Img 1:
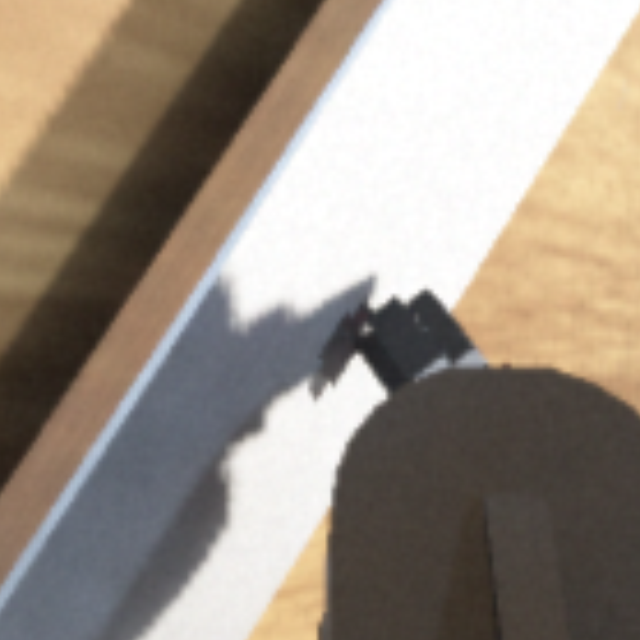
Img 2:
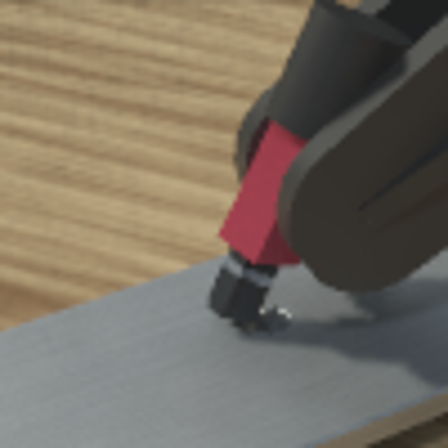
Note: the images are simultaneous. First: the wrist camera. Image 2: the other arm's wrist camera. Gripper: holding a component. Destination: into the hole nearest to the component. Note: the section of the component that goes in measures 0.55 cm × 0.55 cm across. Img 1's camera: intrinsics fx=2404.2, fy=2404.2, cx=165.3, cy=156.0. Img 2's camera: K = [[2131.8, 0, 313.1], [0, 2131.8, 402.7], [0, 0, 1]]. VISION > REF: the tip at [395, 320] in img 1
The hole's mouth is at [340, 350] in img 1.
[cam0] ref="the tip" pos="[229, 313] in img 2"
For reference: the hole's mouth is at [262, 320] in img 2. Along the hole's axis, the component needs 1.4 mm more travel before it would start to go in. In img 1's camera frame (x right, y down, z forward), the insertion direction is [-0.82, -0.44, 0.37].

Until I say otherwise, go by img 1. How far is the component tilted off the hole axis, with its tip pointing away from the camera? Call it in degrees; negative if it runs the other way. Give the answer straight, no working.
15
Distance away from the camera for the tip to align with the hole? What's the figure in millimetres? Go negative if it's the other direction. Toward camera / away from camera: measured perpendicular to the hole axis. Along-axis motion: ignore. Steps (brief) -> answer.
Img 1: tip at [395, 320], hole at [340, 350]
Img 2: tip at [229, 313], hole at [262, 320]
Let g be the gap along the axis, d the offset away from img 1's camera, and s the offset downward in img 1
s ≈ -3.0 mm
In img 1 it looks 1.9 mm out along the axis: 0.96 g + 0.27 d = 1.9
In img 2 it looks -3.7 mm across the axis (right is positive): -0.76 d + 0.65 s = -3.7
Solving: g = 1.3 mm, d = 2.3 mm
Final answer: -2.3
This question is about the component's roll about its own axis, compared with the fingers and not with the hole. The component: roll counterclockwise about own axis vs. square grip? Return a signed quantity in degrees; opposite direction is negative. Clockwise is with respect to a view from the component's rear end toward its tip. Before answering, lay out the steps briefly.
Across its tip, its midline runs from [357, 350] to [433, 291]
Square in the fingers, that would run from [354, 339] to [436, 302]
So it's rolled about 28° counterclockwise
Final answer: 28
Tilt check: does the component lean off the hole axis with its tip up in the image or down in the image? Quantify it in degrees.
up, 22°
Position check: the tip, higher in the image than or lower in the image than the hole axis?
higher
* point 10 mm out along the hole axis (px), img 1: [494, 435]
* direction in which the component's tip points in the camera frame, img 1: [-0.47, -0.68, 0.56]
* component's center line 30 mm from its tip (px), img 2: [343, 68]
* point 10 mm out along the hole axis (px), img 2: [260, 238]
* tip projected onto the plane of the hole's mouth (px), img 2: [229, 324]
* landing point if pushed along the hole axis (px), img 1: [375, 309]
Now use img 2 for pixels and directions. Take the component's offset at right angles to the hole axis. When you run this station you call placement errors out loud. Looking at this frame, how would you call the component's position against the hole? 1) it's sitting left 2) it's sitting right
1
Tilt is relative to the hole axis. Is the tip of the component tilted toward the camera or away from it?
toward
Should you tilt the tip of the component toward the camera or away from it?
away
